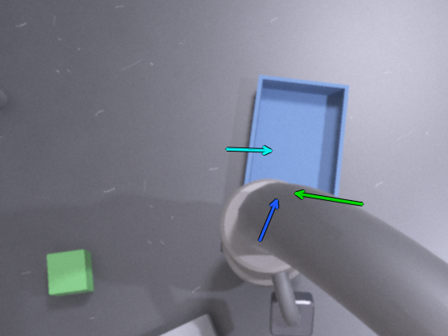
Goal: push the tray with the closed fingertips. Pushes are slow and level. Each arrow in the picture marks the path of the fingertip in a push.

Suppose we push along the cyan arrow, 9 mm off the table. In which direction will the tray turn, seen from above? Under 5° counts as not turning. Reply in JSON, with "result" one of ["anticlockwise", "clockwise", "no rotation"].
{"result": "no rotation"}
